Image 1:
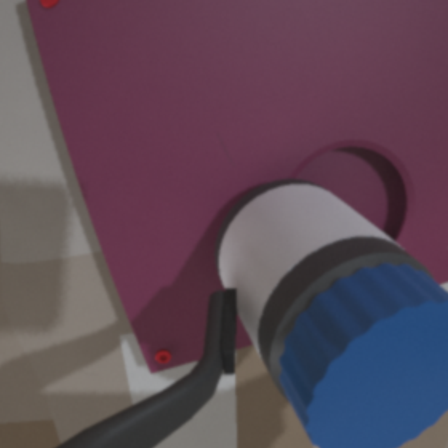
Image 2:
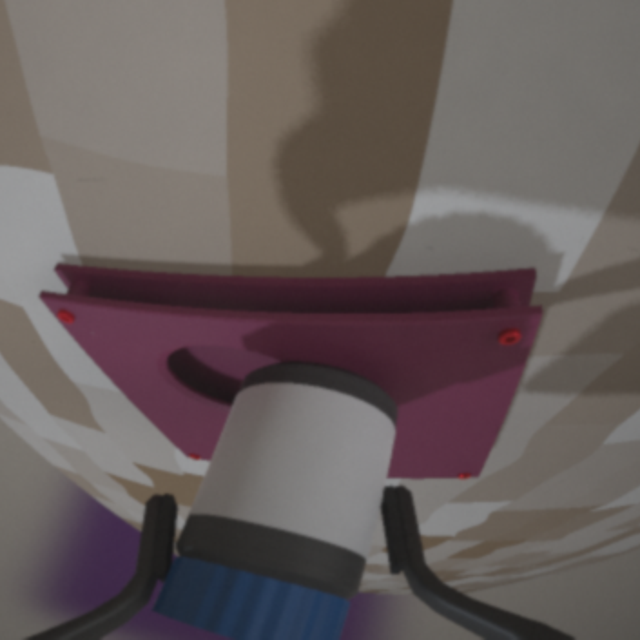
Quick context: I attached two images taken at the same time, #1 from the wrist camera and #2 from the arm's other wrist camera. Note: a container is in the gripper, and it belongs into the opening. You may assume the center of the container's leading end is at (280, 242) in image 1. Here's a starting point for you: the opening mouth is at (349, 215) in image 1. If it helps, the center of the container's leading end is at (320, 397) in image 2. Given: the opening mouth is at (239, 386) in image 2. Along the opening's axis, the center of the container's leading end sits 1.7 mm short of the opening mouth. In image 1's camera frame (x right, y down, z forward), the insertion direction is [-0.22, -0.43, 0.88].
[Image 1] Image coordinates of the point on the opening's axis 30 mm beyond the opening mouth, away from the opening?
(405, 262)
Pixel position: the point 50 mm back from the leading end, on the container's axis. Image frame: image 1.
(382, 366)
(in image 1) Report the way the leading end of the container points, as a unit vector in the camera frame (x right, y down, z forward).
[-0.30, -0.47, 0.83]
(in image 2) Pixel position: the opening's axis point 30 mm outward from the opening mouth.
(206, 504)
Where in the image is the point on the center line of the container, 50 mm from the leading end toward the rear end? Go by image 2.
(251, 610)
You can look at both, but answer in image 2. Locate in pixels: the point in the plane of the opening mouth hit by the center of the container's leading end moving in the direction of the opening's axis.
(321, 390)
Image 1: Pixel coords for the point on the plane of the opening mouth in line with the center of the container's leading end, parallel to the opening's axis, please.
(278, 240)
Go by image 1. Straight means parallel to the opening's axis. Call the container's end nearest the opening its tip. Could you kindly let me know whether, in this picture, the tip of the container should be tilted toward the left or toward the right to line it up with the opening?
The tip should be tilted toward the right.
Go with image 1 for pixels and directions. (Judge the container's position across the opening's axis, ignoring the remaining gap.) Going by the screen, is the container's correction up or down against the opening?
The correction is up on the screen.
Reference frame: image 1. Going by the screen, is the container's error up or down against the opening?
The error is down on the screen.
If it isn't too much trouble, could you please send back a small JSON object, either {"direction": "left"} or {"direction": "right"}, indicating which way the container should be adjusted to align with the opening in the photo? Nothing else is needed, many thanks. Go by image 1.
{"direction": "right"}
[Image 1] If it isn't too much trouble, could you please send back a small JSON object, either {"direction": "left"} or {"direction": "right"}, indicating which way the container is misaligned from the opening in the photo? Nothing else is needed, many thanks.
{"direction": "left"}
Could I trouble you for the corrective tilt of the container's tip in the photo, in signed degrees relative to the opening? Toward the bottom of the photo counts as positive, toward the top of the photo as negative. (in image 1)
+3°
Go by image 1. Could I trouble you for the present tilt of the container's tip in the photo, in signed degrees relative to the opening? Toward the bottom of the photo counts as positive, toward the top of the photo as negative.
-3°
